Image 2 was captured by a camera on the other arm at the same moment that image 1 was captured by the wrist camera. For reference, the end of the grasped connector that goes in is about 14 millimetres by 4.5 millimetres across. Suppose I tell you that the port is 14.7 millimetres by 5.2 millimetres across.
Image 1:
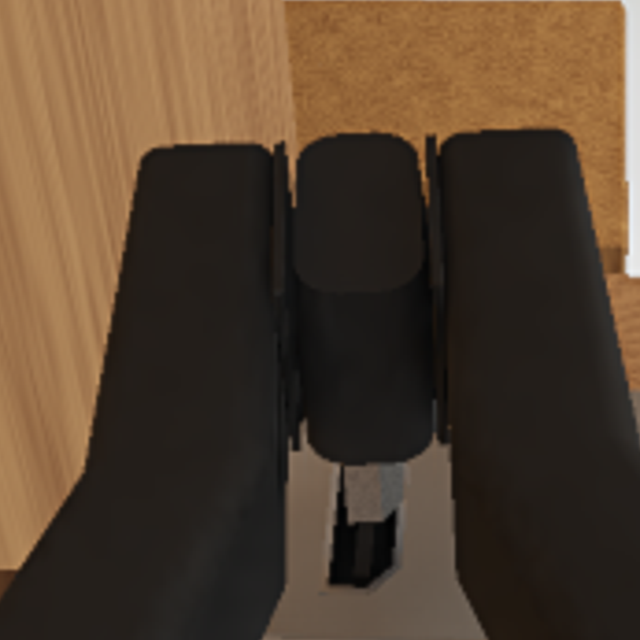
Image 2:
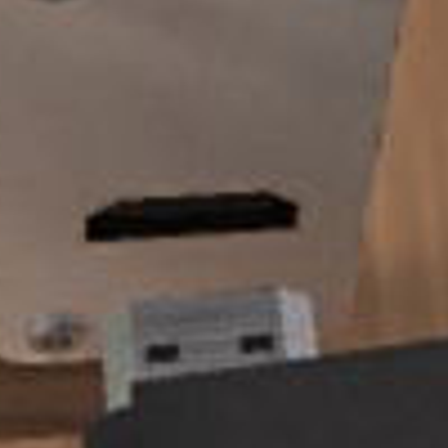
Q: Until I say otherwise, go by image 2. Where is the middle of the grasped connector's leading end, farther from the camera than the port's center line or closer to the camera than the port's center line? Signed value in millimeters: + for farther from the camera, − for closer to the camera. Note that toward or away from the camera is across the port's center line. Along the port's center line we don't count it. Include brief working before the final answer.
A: Image 2: tip at (204, 309), port at (192, 215)
Image 1: tip at (375, 454), port at (366, 515)
Let g be the gap along the axis, d the offset away from image 2's camera, and s the offset to the right in image 2
s ≈ 0.1 mm
In image 2 it looks 6.3 mm out along the axis: 0.84 g + 0.54 d = 6.3
In image 1 it looks 1.2 mm across the axis (right is positive): -1.0 d - 0.04 s = 1.2
Solving: g = 8.3 mm, d = -1.2 mm
So: -1.2
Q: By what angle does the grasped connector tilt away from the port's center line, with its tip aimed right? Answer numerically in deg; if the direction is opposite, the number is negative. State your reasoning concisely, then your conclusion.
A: Tip at (204, 309)
10 mm back along its center line: (220, 442)
If it were straight, that would be at (220, 442)
The difference has a component of 0.0 px right
At about 15.52 px/mm, that's 0.0 / 15.52 = 0.0 mm
Its tail end leans asin(0.0 / 10) = 0° that way
So: 0
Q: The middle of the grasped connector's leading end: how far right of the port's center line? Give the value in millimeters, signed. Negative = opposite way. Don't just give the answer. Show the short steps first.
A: Tip at (204, 309), port at (192, 215)
Gap along the axis ≈ 8.2 mm
Pushed straight in, it lands at (192, 206)
Its miss has a component of 1.6 px right
Scale that way ≈ 14.67 px/mm
Offset = 1.6 / 14.67 = 0.1 mm
So: 0.1
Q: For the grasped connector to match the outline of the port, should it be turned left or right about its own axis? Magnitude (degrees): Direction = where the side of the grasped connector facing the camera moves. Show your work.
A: Across its tip, its midline runs from (99, 320) to (309, 297)
Matched to the port, that would run from (99, 316) to (309, 302)
So it's rolled about 5° left
So: 5° right
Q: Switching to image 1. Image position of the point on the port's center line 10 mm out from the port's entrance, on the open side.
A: (360, 439)
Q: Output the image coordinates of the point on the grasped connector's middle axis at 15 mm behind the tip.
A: (366, 327)
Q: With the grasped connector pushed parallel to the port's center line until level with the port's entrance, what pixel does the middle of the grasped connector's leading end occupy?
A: (380, 516)
